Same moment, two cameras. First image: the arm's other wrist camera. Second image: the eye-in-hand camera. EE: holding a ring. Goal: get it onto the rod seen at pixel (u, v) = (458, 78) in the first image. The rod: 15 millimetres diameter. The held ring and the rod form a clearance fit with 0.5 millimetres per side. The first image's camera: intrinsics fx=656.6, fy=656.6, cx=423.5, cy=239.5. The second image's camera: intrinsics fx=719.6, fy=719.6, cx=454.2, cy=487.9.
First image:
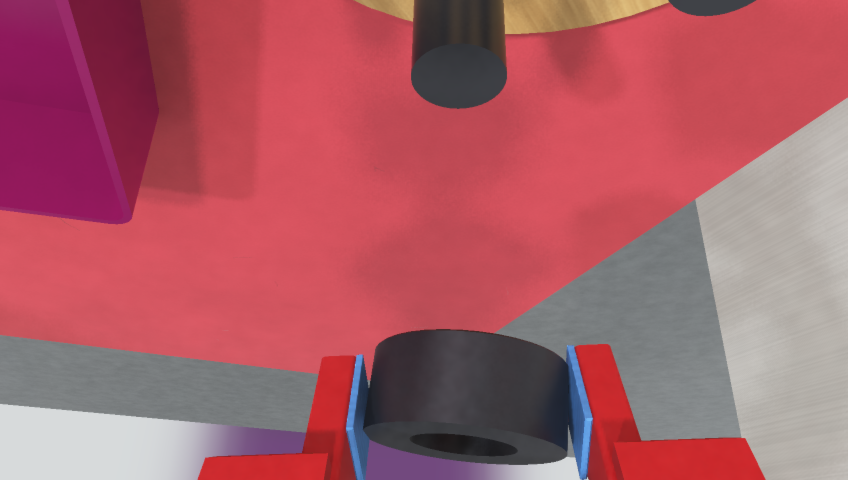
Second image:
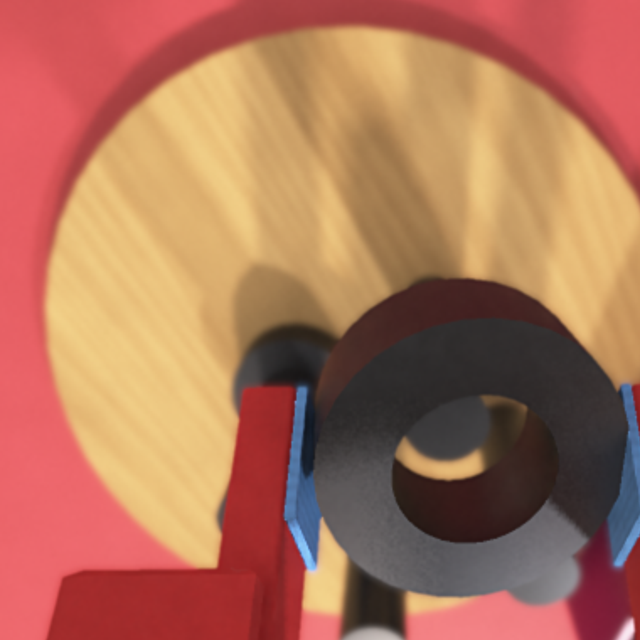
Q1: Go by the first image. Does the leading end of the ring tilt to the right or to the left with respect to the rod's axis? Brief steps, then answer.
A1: Leading end at (470, 362)
10 mm back along its center line: (464, 426)
If it were straight, that would be at (471, 426)
The difference has a component of 6.3 px to the left
At about 6.69 px/mm, that's 6.3 / 6.69 = 0.9 mm
Its tail end leans asin(0.9 / 10) = 5° that way, so its leading end points to the right
Answer: right
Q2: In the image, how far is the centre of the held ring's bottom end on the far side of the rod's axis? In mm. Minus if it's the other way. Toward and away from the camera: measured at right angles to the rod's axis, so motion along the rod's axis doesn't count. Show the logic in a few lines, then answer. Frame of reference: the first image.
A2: The first image: leading end at (470, 362), rod at (458, 78)
The second image: leading end at (454, 415), rod at (446, 424)
Let g be the gap along the axis, d the offset away from the first image's camera, and s the offset to the right in the first image
s ≈ 1.5 mm
In the first image it looks 43.2 mm out along the axis: 0.75 g + 0.66 d - 0.01 s = 43.2
In the second image it looks -0.8 mm out along the axis: 0.45 g - 0.89 d - 0.11 s = -0.8
Solving: g = 39.4 mm, d = 20.7 mm
Answer: 20.7
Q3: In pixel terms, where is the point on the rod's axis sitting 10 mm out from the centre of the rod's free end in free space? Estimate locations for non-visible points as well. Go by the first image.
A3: (458, 130)
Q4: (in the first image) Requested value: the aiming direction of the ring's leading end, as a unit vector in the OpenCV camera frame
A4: [0.12, -0.89, 0.45]
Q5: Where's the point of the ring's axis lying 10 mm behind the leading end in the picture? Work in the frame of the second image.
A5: (471, 459)
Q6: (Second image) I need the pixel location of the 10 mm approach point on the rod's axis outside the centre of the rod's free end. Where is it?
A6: (450, 452)
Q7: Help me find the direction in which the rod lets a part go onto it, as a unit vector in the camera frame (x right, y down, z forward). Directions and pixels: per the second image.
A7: [-0.07, -0.52, 0.85]
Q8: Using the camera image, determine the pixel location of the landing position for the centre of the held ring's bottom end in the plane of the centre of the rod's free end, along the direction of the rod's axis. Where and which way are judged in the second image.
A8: (437, 305)
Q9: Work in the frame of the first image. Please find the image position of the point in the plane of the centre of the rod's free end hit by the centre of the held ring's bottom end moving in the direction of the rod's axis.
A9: (468, 154)
